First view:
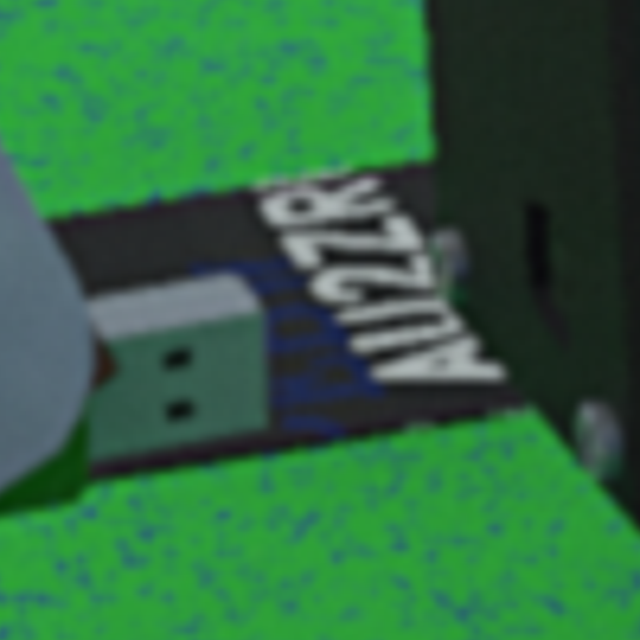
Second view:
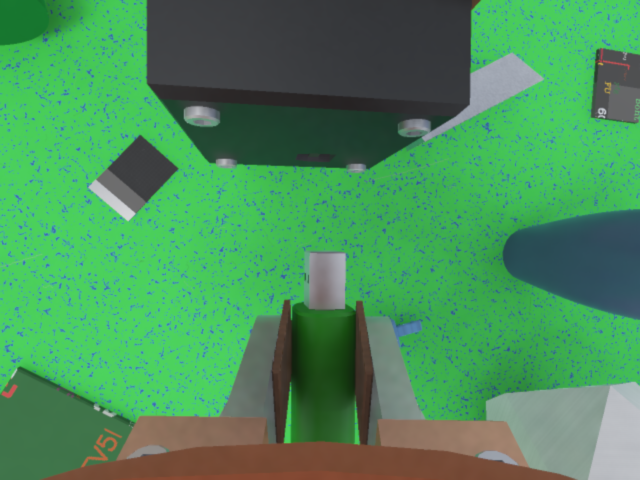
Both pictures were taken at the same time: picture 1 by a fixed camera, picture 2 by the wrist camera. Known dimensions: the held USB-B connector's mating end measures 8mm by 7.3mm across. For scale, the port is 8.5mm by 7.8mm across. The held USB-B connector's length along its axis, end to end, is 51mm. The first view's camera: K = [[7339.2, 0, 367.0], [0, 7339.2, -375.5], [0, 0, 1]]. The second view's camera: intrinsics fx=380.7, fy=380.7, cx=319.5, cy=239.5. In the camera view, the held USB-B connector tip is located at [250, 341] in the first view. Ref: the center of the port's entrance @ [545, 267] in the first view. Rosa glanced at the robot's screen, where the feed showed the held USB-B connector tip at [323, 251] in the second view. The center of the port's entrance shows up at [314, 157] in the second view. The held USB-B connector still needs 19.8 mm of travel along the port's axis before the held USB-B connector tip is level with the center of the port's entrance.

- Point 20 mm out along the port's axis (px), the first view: [236, 323]
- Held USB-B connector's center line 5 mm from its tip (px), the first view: [172, 355]
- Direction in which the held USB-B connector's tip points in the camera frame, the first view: [0.95, -0.15, 0.27]
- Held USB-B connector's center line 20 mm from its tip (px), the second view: [322, 343]
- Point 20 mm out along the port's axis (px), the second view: [313, 252]
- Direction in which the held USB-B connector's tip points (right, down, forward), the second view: [0.01, -1.00, -0.02]
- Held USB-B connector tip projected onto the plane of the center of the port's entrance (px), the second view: [324, 158]
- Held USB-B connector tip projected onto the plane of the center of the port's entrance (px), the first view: [557, 284]
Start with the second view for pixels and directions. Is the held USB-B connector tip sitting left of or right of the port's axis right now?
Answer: Right
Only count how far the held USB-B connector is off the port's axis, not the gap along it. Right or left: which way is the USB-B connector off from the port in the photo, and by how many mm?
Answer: Right, 2 mm
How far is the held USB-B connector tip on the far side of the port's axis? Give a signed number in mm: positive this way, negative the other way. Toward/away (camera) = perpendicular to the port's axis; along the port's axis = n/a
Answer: +1
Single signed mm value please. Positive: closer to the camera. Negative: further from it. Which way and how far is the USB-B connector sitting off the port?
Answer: -1
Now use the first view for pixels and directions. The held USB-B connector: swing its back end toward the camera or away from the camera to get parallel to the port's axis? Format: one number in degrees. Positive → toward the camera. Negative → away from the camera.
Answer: +0.1
